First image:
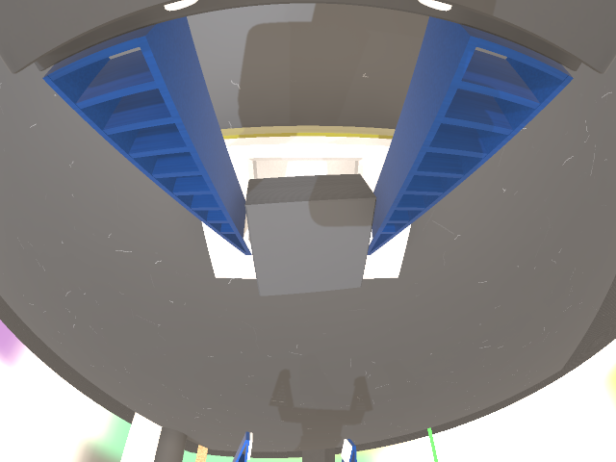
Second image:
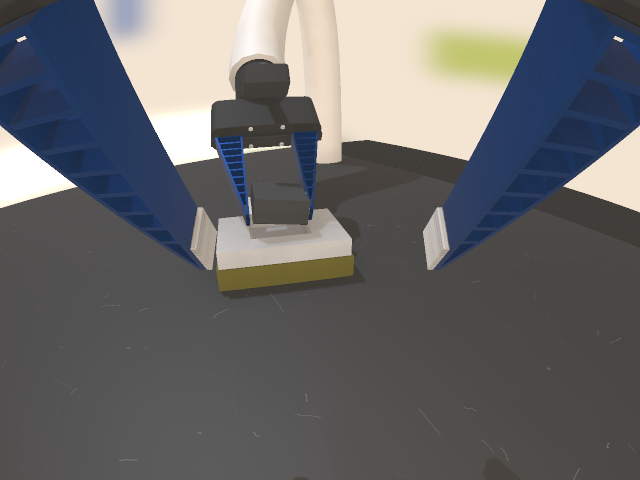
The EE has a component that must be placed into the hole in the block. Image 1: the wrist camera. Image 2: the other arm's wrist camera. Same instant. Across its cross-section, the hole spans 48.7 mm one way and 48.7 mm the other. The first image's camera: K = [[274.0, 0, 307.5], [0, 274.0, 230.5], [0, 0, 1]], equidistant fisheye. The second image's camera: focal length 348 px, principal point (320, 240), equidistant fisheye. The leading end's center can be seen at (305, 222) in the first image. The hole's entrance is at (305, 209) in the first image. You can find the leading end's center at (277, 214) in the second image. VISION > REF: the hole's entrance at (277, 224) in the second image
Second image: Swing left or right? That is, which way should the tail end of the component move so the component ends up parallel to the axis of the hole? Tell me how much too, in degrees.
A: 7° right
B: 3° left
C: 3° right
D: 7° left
D
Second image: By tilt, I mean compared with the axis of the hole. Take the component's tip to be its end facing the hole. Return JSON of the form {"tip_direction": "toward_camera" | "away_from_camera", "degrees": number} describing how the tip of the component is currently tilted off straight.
{"tip_direction": "away_from_camera", "degrees": 2}
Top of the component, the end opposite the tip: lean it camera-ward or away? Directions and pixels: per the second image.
Away
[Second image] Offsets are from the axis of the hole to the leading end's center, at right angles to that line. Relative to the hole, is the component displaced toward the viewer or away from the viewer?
Toward the viewer
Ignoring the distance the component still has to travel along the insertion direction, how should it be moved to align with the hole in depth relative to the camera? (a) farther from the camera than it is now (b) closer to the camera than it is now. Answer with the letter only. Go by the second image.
a
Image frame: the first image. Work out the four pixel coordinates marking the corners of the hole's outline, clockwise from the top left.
(251, 162), (359, 162), (351, 249), (260, 249)
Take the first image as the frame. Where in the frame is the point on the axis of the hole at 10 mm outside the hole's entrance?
(305, 219)
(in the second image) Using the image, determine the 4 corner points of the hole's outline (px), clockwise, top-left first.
(249, 218), (299, 213), (309, 232), (252, 238)
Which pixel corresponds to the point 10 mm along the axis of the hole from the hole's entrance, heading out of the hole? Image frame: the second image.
(277, 214)
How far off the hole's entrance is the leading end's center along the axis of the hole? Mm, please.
10.8 mm
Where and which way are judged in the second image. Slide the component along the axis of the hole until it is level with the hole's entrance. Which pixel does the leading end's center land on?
(277, 225)
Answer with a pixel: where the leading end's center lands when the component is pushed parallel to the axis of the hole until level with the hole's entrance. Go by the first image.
(305, 210)
